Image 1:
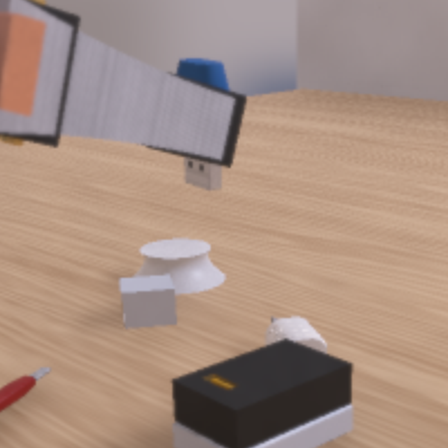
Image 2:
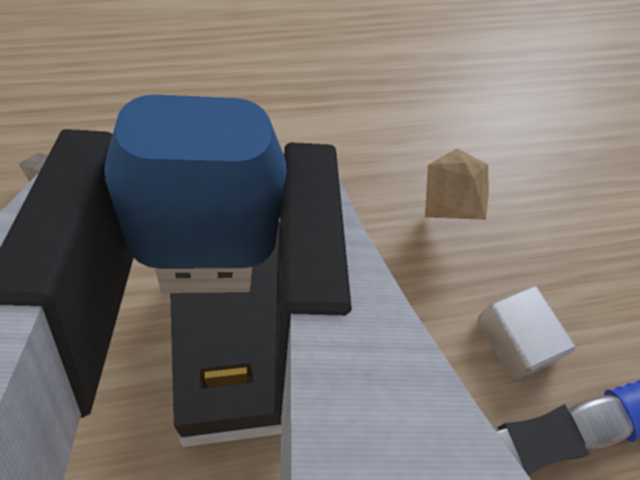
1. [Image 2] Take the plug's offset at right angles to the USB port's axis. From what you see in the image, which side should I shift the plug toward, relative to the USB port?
The right

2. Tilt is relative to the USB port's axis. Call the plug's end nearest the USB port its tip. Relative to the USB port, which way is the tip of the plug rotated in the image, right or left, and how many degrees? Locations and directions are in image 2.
Left, 2.4 degrees

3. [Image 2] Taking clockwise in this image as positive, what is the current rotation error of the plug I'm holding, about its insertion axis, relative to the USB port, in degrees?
+4.1°

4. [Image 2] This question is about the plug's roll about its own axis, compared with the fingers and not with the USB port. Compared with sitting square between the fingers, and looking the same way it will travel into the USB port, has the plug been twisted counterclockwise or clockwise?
counterclockwise

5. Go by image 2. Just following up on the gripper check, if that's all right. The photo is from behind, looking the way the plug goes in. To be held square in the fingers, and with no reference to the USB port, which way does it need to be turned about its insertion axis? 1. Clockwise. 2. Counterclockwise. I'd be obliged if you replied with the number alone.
1

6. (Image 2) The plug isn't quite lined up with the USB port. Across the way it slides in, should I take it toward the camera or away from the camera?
away

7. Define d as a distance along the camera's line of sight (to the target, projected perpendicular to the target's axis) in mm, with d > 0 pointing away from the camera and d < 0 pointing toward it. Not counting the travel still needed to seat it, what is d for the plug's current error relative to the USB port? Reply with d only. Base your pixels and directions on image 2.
-3

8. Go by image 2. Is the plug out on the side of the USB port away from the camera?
No
